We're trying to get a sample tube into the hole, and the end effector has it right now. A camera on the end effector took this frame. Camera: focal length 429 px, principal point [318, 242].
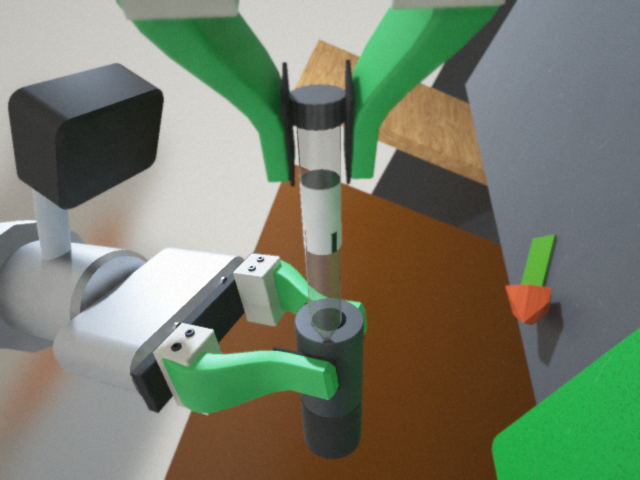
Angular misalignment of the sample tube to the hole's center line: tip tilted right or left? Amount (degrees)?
0.0 degrees
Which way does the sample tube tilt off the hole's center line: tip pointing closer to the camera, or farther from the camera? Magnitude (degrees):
Farther, 7.7 degrees
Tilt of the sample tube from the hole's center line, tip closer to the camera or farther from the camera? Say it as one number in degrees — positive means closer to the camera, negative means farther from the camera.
-7.7
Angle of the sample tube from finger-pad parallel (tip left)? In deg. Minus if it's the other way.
0.0
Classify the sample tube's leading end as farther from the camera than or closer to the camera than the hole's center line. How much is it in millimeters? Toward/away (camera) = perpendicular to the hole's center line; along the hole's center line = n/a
Closer, 10.8 mm
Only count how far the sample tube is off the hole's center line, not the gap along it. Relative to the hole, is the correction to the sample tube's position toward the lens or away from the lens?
Away from the lens
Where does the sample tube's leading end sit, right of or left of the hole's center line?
Left
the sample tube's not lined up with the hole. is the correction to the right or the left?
to the right
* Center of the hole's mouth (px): [329, 319]
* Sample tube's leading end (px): [326, 338]
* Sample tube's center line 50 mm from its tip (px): [322, 227]
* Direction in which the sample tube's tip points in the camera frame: [0.03, 0.78, 0.62]
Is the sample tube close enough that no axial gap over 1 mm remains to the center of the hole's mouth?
Yes
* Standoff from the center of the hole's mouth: 0.3 mm
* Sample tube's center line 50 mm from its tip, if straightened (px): [321, 215]
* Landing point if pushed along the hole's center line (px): [326, 338]
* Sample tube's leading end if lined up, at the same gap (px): [329, 318]
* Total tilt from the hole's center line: 7.7 degrees
